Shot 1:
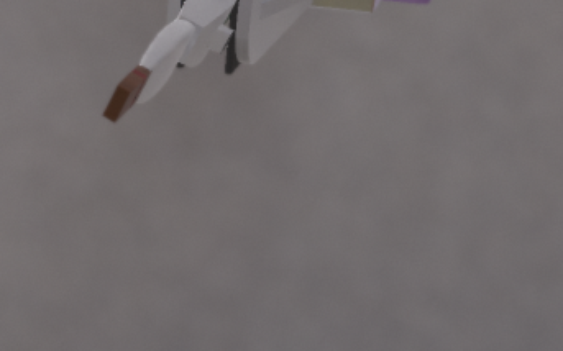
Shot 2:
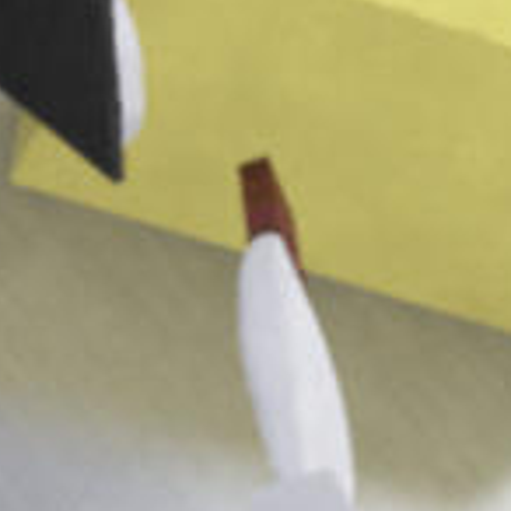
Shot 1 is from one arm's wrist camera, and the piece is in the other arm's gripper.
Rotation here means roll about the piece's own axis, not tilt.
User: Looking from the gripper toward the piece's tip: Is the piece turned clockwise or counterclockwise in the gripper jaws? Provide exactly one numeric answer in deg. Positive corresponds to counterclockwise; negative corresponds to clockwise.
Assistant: 23
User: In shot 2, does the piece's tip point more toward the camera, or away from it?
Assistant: Away
